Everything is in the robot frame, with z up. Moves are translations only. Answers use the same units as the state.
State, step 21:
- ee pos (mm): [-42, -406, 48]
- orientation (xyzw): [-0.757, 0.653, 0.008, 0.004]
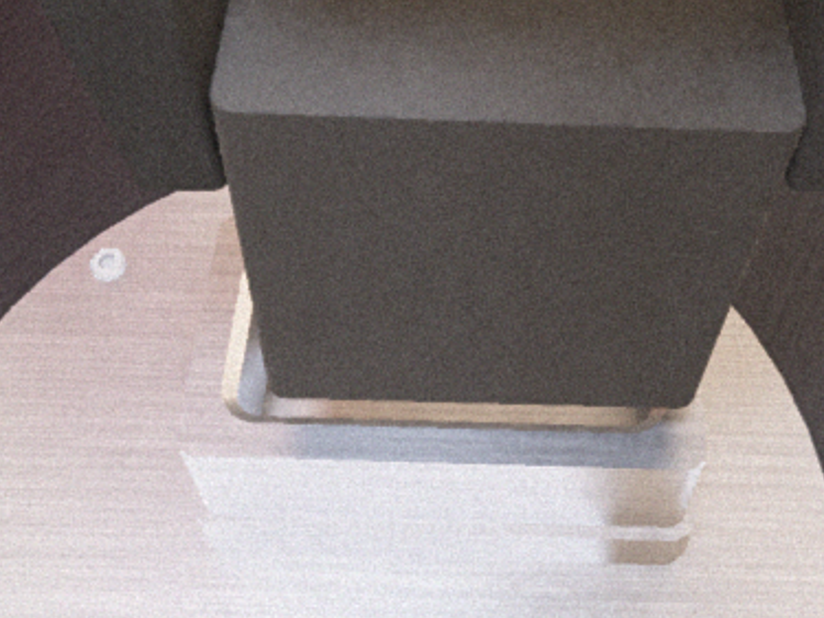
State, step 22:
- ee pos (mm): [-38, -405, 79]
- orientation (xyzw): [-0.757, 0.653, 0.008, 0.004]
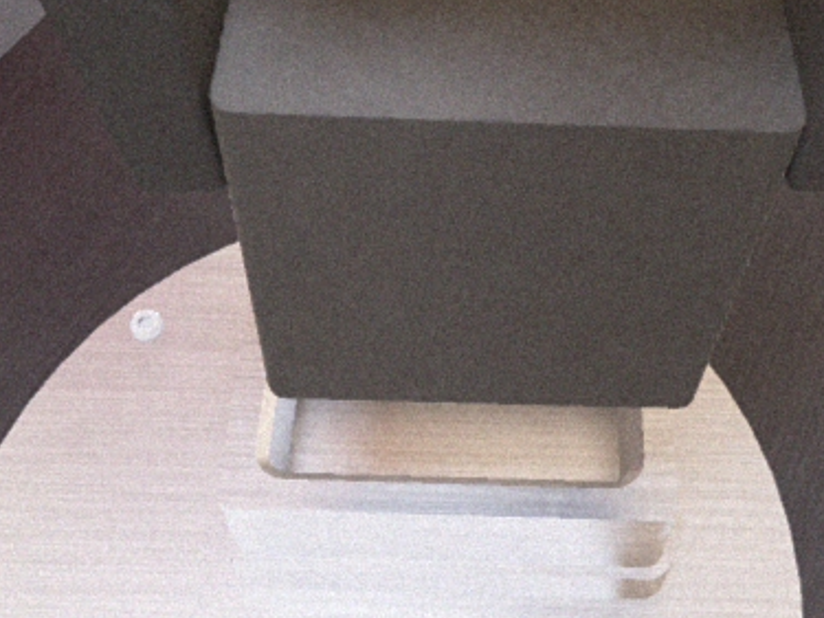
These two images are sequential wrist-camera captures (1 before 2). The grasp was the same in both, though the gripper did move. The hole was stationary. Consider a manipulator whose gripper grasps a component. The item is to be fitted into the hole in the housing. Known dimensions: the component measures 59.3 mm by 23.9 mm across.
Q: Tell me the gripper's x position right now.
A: -38 mm
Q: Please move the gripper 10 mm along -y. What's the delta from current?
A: [0, -10, 0]
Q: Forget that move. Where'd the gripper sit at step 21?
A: [-42, -406, 48]
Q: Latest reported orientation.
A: [-0.757, 0.653, 0.008, 0.004]
